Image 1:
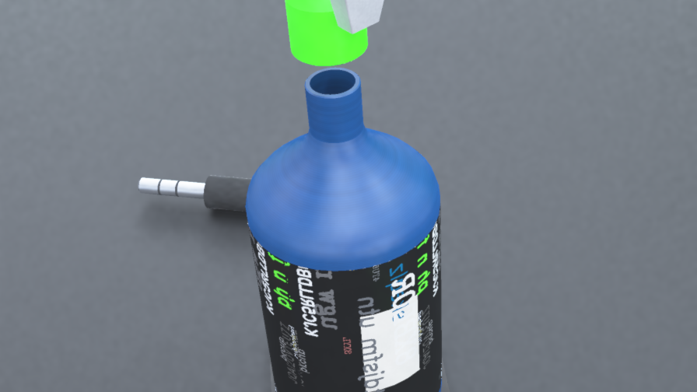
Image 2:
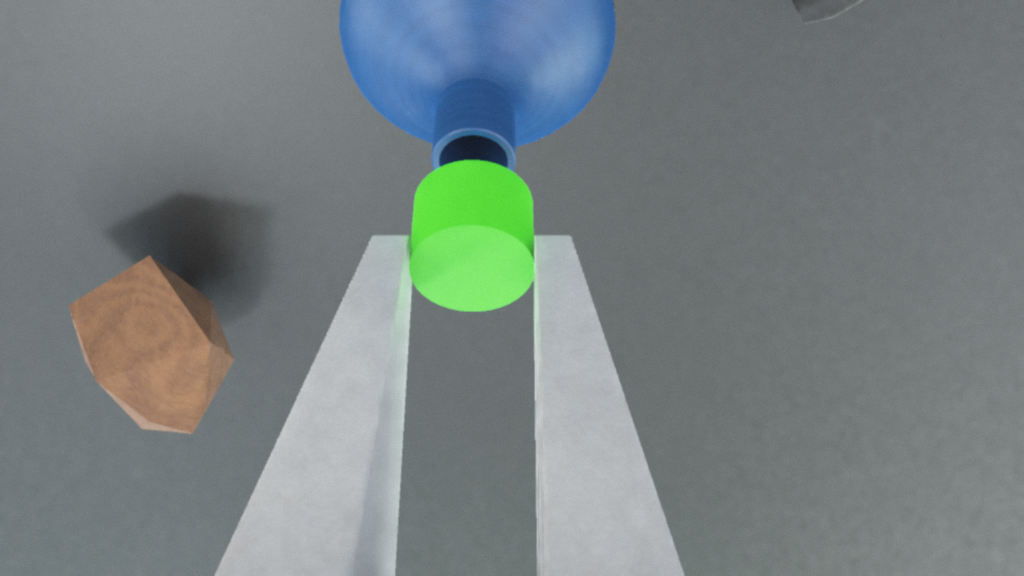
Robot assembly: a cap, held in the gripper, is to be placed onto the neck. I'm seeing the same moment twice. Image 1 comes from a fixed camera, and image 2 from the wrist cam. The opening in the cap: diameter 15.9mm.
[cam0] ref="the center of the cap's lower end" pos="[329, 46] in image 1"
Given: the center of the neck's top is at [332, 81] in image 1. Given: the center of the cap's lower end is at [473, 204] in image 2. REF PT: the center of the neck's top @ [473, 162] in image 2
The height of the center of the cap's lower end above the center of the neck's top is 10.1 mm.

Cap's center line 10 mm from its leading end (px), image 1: [326, 10]
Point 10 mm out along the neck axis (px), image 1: [329, 47]
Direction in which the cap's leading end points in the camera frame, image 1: [0.07, 0.78, 0.62]
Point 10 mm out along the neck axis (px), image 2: [472, 203]
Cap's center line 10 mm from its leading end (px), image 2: [472, 248]
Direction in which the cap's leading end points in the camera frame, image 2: [-0.01, -0.74, 0.67]
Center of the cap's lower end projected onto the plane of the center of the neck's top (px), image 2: [474, 163]
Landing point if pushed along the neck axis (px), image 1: [332, 81]
